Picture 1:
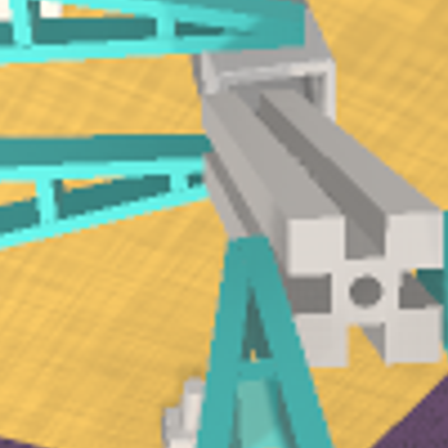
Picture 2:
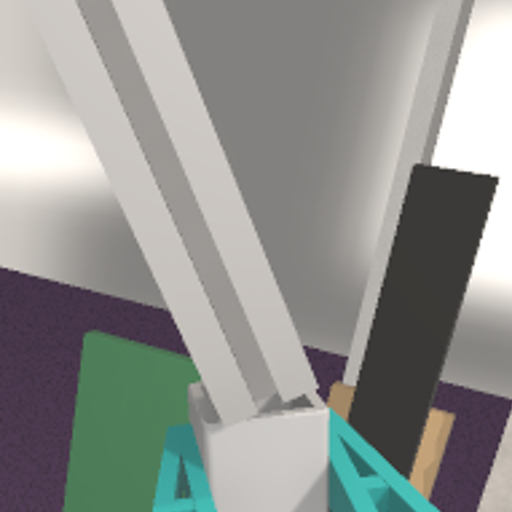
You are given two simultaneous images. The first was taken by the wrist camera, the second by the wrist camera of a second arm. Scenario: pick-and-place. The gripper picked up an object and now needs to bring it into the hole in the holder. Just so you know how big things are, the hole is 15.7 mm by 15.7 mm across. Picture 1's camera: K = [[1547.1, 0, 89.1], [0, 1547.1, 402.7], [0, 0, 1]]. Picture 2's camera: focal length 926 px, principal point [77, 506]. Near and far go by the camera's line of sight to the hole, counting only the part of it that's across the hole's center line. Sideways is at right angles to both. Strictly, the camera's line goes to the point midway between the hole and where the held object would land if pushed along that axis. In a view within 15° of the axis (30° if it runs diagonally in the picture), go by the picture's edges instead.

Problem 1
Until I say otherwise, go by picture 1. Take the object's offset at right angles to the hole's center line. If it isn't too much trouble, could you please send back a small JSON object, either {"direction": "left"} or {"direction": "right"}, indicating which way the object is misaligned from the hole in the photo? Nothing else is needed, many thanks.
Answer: {"direction": "left"}

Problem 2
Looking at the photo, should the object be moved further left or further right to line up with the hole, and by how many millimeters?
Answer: Further right, 5 mm

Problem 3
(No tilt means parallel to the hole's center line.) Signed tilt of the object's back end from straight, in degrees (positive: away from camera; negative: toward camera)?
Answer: -20°
